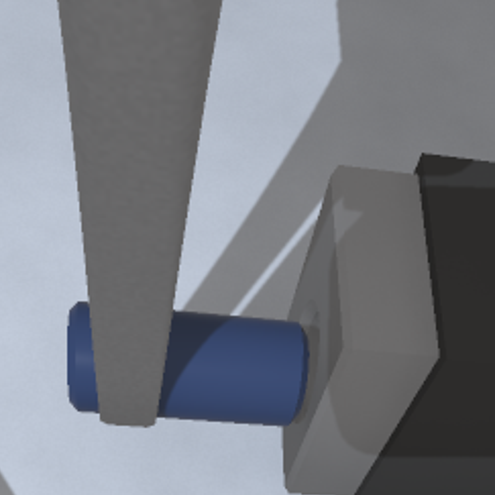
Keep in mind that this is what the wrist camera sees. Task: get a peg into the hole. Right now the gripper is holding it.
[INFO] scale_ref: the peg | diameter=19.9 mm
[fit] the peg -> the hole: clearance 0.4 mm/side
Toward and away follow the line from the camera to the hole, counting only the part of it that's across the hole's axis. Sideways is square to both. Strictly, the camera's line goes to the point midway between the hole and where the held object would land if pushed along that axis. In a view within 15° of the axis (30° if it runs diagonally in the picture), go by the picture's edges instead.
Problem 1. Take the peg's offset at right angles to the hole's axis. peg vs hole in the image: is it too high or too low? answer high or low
low
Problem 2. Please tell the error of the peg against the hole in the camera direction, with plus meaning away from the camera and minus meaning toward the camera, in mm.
-9.1 mm
